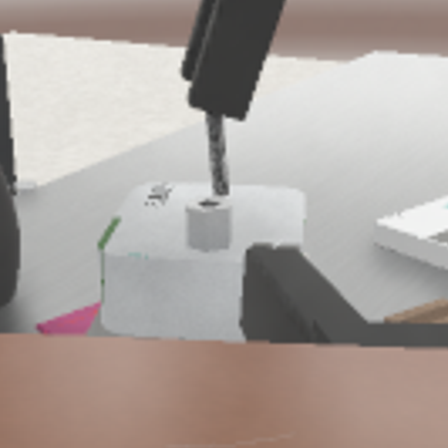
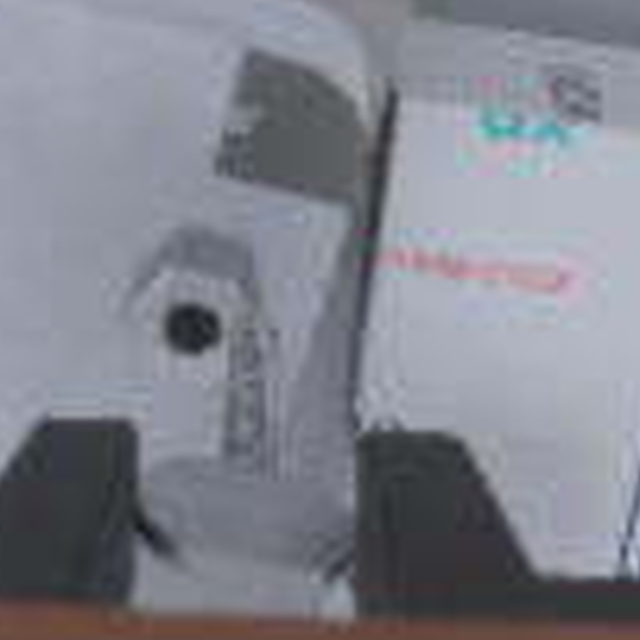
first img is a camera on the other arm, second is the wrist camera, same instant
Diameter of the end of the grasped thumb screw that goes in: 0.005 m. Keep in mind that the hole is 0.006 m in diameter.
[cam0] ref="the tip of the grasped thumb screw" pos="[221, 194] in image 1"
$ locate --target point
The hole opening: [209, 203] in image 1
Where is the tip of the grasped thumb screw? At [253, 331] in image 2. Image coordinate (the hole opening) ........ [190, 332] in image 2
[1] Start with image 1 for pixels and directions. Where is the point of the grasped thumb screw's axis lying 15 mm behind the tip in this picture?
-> [217, 144]
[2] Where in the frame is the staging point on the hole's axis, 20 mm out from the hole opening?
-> [209, 137]
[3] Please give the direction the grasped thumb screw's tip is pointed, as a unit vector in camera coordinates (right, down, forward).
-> [0.13, 0.89, 0.44]
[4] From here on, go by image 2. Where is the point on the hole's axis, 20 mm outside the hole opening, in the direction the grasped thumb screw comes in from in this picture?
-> [169, 422]
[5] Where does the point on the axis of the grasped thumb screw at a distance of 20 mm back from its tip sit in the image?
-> [248, 442]
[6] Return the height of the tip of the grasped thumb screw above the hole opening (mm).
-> 5.0 mm
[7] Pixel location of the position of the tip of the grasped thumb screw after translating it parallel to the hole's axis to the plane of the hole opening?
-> [256, 310]
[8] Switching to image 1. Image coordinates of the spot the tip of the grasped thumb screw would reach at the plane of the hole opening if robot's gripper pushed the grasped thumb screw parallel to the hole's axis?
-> [221, 210]
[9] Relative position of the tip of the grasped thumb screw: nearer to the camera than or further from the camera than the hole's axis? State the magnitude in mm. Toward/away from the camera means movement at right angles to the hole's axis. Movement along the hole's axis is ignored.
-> nearer, 6.5 mm
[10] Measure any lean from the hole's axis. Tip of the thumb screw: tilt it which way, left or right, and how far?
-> 5° to the left
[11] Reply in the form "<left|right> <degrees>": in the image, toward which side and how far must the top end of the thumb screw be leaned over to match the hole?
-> right 5
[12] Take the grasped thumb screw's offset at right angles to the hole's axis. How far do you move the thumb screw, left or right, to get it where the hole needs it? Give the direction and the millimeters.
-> 3.6 mm left
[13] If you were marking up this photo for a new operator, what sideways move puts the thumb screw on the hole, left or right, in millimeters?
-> Left, 3.6 mm
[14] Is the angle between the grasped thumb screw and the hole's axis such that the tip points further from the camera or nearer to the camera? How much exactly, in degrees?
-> further, 3°
